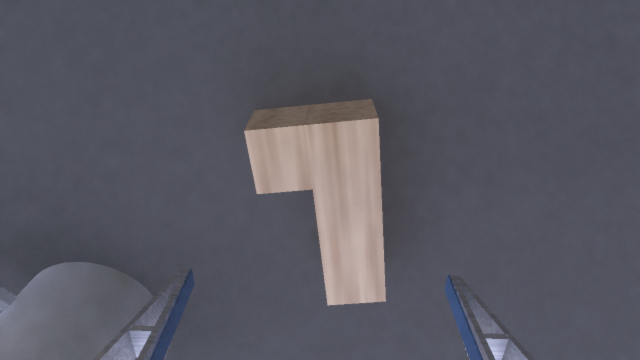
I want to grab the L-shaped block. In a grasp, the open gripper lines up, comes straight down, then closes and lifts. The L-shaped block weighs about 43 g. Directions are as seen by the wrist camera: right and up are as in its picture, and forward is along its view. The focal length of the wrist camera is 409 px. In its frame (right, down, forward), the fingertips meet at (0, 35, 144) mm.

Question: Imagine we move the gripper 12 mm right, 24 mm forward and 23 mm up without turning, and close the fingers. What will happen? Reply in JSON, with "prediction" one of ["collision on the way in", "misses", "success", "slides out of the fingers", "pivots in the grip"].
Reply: {"prediction": "success"}

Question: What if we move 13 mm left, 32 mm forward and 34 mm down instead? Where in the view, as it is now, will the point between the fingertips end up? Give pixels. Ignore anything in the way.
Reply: (290, 341)

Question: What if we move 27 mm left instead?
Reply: (242, 279)

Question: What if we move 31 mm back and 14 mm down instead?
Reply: (319, 357)

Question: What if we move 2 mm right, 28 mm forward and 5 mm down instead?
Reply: (324, 275)

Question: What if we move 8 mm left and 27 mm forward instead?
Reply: (299, 263)

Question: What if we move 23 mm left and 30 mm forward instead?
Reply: (266, 262)
